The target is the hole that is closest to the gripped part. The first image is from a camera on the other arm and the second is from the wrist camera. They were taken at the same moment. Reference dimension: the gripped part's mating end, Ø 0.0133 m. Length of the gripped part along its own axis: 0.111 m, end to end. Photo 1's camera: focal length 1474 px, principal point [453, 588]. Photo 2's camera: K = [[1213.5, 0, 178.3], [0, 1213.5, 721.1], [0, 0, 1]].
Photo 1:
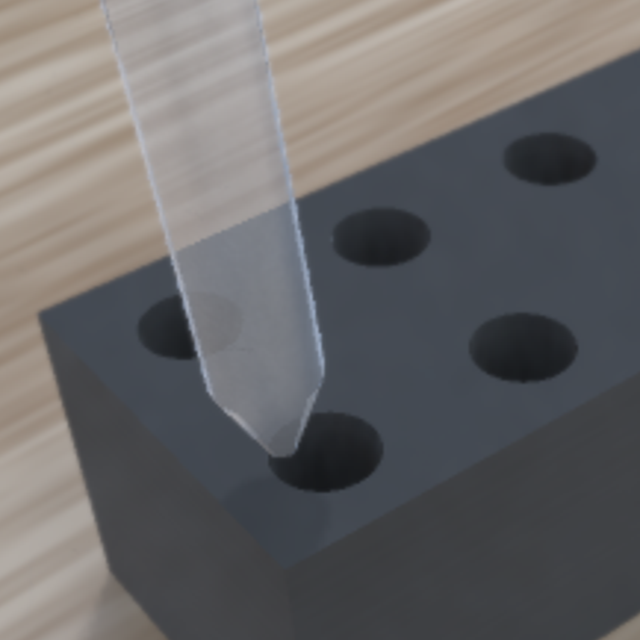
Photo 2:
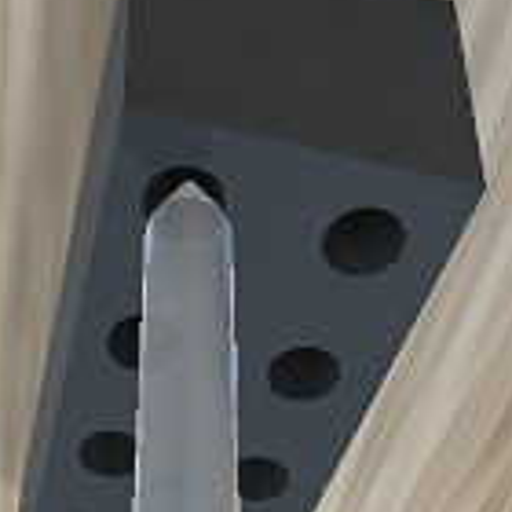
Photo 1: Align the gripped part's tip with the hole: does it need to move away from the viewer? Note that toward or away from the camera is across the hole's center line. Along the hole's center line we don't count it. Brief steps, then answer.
Photo 1: tip at [282, 447], hole at [325, 451]
Photo 2: tip at [189, 191], hole at [184, 204]
Let g be the gap along the axis, d the offset away from photo 1's camera, and s the offset to the right in photo 1
s ≈ -5.0 mm
In photo 1 it looks 0.9 mm out along the axis: 0.73 g + 0.68 d + 0.01 s = 0.9
In photo 2 it looks 0.7 mm across the axis (right is positive): 0.73 d - 0.68 s = 0.7
Solving: g = 4.7 mm, d = -3.7 mm
Final answer: yes
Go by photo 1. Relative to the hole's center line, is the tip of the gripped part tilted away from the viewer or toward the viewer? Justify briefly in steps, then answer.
Tip at [282, 447]
50 mm back along its center line: [195, 66]
If it were straight, that would be at [227, 46]
The difference has a component of 15.6 px toward the viewer
At about 5.55 px/mm, that's 15.6 / 5.55 = 2.8 mm
Its rear end leans asin(2.8 / 50) = 3° that way, so its tip points away from the viewer
Final answer: away
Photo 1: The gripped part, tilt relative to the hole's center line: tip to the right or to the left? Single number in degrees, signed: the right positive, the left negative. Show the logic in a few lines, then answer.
Tip at [282, 447]
50 mm back along its center line: [195, 66]
If it were straight, that would be at [227, 46]
The difference has a component of 33.7 px to the left
At about 11.08 px/mm, that's 33.7 / 11.08 = 3.0 mm
Its rear end leans asin(3.0 / 50) = 3° that way, so its tip points to the right
Final answer: 3
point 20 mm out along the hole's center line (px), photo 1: [311, 319]
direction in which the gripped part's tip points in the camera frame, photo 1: [0.07, 0.61, 0.79]
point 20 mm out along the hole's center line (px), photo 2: [183, 289]
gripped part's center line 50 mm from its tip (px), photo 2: [187, 409]
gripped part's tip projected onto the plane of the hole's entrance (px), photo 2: [189, 171]
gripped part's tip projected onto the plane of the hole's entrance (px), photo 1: [286, 476]
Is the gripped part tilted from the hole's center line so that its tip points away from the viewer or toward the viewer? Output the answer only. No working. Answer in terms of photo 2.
away
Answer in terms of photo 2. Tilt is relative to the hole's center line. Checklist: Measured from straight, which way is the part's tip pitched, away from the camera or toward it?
The tip is pitched 5° away from the camera.
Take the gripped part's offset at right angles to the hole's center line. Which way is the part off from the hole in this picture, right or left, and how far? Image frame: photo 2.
Right, 0.8 mm
